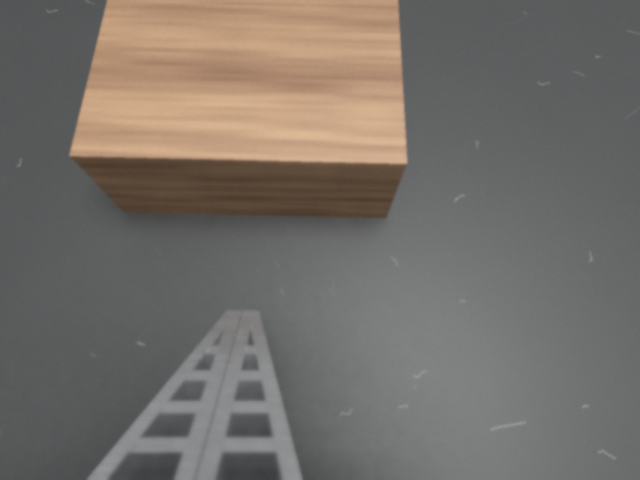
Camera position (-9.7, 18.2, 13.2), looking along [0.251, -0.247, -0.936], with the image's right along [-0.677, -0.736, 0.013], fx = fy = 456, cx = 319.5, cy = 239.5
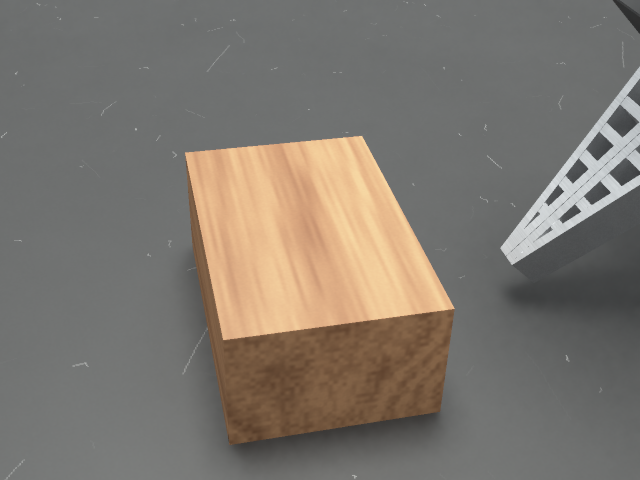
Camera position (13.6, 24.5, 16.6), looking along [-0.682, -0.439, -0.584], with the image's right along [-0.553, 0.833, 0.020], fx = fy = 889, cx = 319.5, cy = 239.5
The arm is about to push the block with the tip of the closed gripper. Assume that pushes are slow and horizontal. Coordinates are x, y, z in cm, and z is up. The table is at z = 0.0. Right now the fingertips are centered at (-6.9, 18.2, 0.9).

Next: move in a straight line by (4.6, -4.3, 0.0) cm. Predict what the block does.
It slides along with almost no turn.
